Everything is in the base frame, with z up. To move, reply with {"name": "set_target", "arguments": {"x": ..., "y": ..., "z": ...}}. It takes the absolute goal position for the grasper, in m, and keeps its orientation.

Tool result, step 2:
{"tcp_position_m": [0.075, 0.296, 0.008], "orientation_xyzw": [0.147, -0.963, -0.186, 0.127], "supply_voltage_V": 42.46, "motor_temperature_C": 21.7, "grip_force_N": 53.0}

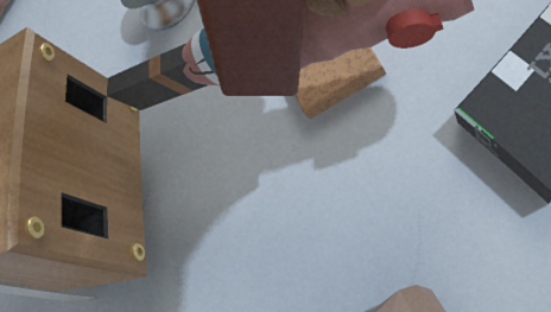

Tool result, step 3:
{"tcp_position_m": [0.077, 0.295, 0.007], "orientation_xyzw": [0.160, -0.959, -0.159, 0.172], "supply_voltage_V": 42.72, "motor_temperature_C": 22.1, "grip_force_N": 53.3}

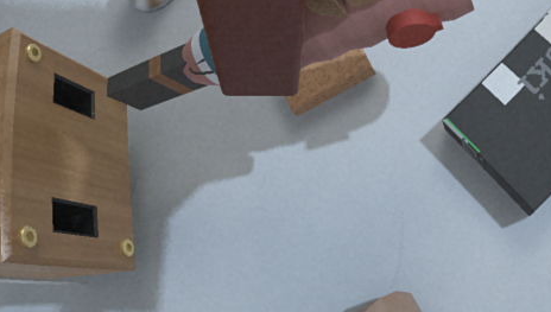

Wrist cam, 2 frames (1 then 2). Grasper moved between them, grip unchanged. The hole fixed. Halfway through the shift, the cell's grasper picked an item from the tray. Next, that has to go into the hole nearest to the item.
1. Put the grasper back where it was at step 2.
{"name": "set_target", "arguments": {"x": 0.075, "y": 0.296, "z": 0.008}}
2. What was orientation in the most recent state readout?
[0.160, -0.959, -0.159, 0.172]
